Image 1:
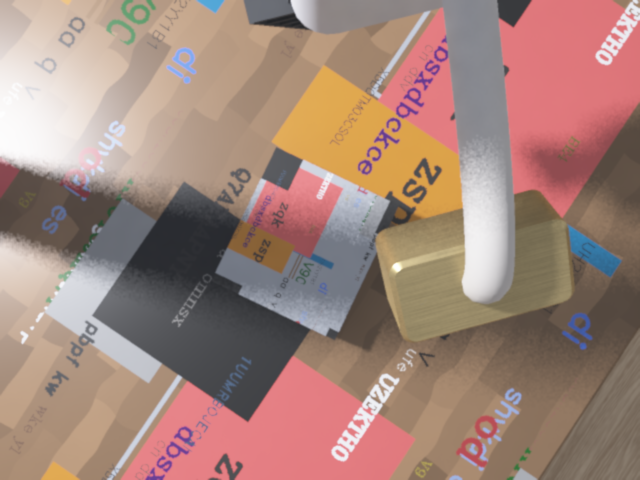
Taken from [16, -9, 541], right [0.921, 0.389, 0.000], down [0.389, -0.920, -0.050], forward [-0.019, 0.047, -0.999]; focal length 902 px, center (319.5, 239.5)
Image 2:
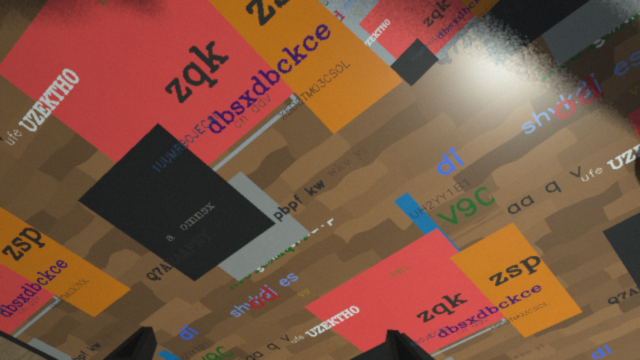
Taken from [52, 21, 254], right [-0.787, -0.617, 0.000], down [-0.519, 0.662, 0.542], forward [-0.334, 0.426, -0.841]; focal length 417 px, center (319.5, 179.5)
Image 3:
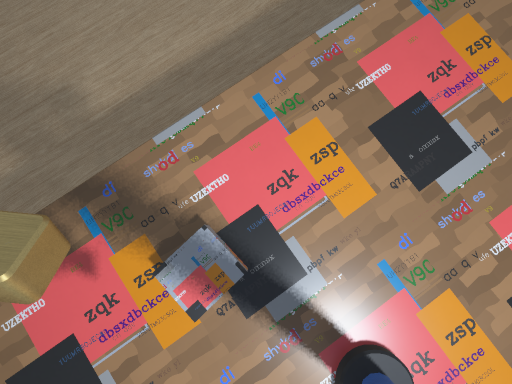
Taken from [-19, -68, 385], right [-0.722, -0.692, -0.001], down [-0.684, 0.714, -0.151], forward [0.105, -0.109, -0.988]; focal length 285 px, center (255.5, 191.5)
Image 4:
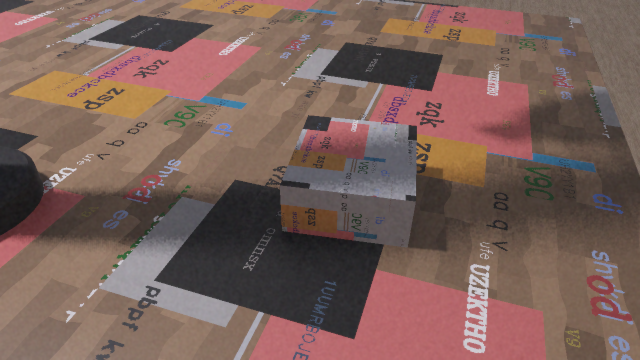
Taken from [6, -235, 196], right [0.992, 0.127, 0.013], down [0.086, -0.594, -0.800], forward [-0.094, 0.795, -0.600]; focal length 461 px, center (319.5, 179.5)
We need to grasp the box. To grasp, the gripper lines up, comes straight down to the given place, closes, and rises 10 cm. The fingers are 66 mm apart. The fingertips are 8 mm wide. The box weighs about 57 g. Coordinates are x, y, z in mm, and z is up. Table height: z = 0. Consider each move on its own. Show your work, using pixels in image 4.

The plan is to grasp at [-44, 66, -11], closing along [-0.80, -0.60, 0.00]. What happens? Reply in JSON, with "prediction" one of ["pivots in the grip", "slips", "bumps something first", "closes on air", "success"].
Open fingertips: [263, 169] and [337, 147]
Their height above the table: -11 mm
Way in: a finger hits the table at [263, 161].
Answer: {"prediction": "bumps something first"}

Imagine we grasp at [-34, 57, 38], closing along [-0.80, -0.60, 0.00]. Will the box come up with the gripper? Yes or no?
Open fingertips: [270, 120] and [351, 99]
Their height above the table: 38 mm
Way in: clear.
Between the pads: nothing. They close 3 mm short of it.
Answer: No
